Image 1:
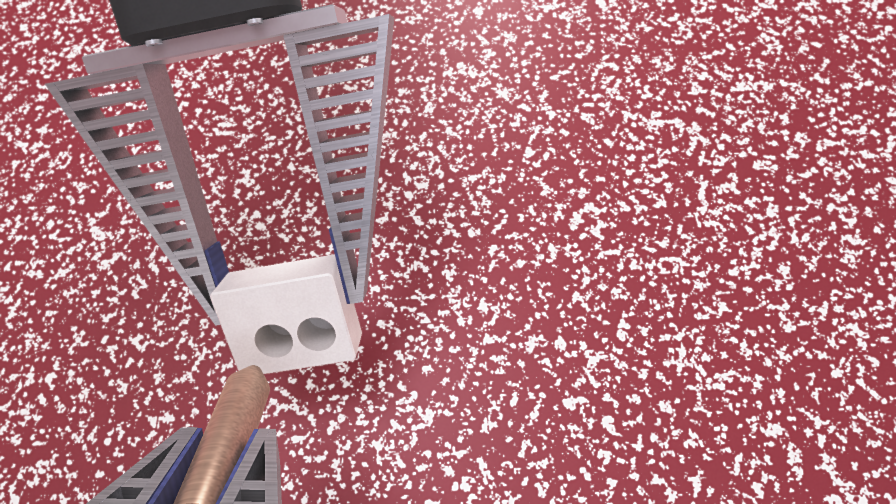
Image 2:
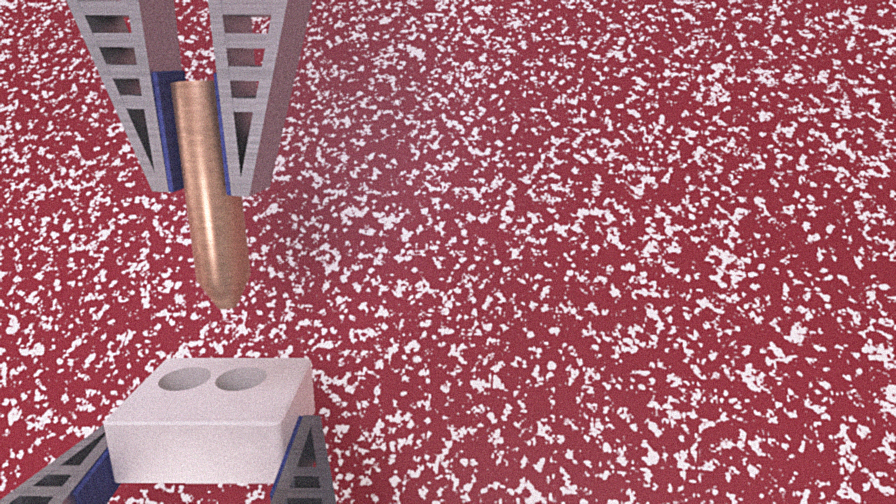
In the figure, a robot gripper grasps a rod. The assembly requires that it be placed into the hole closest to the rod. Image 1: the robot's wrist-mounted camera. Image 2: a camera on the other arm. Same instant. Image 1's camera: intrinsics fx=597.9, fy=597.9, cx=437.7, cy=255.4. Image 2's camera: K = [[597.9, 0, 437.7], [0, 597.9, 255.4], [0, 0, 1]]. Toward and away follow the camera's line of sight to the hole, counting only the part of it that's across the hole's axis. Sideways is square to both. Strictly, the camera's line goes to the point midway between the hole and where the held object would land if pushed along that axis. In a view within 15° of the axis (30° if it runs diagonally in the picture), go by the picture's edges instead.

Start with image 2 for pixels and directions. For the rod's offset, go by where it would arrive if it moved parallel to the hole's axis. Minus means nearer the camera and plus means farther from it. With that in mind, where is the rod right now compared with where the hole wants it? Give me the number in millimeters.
-2.2 mm
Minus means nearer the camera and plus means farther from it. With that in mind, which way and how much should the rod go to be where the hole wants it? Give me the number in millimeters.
+2.2 mm
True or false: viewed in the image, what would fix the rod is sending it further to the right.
True
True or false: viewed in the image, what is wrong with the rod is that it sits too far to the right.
False
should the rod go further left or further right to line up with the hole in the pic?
further right
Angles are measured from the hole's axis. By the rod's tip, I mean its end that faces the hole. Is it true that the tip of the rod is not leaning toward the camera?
No
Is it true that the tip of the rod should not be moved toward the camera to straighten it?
Yes
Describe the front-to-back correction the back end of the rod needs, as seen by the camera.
Leaning toward the camera
